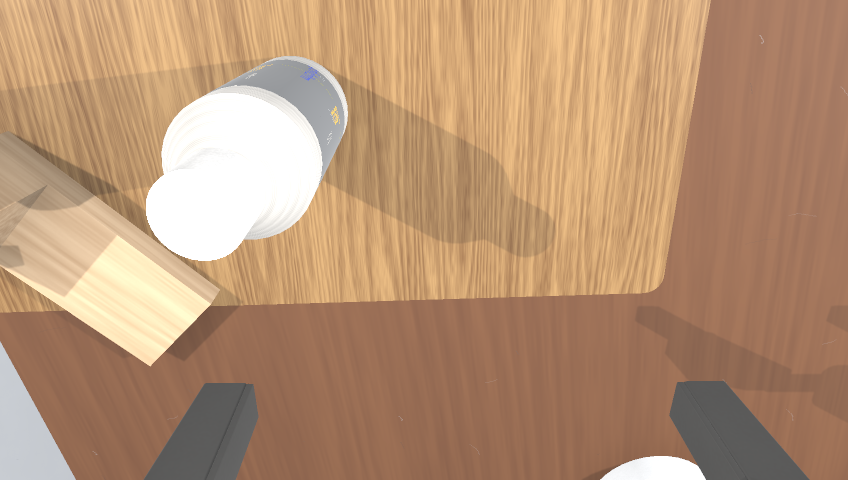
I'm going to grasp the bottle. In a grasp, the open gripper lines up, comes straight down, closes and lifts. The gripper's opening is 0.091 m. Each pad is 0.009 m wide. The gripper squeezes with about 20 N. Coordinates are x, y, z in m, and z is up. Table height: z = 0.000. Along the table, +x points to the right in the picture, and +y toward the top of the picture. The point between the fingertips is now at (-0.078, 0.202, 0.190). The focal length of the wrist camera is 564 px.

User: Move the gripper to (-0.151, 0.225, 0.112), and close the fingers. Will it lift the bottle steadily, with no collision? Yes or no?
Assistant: Yes
